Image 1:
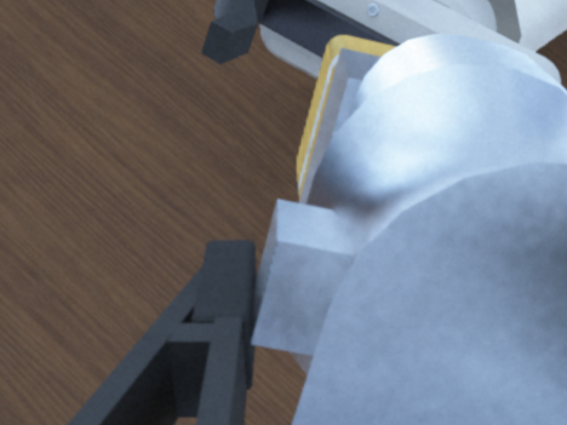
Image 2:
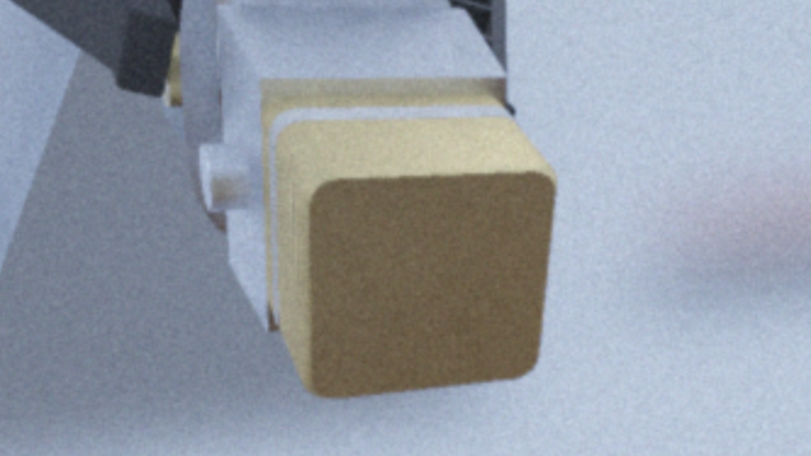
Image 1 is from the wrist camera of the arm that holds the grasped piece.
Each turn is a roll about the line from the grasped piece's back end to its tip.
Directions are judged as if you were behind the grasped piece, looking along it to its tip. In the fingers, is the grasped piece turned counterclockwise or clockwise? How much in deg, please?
Clockwise, 14.4°
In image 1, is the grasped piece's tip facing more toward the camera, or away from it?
Away
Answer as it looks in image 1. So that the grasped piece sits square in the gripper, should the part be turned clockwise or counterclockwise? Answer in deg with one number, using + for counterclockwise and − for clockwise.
14.4
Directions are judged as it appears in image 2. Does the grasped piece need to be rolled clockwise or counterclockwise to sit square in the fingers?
Clockwise
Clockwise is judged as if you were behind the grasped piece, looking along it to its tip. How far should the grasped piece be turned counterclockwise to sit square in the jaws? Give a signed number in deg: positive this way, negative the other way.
14.4
